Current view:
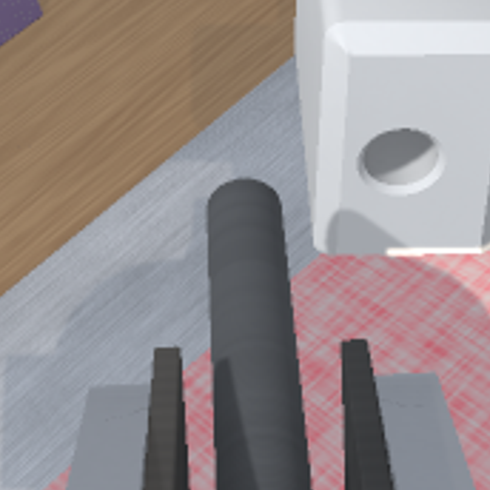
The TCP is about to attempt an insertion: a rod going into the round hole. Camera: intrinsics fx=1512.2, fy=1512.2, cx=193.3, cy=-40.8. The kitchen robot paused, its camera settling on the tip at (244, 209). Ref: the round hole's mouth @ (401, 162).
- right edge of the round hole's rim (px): (439, 158)
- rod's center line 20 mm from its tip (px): (253, 345)
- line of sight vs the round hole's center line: 42.6°
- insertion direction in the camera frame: [0.00, -0.56, 0.83]
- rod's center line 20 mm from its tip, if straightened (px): (250, 369)
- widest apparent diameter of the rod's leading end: 75 px
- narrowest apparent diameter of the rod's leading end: 61 px
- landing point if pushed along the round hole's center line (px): (242, 158)
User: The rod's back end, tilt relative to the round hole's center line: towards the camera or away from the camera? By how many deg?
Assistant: 8.0° towards
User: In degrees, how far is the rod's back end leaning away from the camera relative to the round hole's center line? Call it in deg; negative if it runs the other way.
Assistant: -8.0
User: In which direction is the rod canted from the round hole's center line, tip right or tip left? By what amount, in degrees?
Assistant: 1.6° left
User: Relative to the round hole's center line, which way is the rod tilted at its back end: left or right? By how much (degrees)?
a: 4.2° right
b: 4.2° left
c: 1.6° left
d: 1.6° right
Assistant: d
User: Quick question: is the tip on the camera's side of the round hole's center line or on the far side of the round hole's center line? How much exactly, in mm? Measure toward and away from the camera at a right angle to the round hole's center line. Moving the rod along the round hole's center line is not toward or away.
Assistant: 2.7 mm to the camera's side
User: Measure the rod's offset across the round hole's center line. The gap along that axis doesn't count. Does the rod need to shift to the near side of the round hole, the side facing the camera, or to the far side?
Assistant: far
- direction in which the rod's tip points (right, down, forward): [-0.01, -0.44, 0.90]
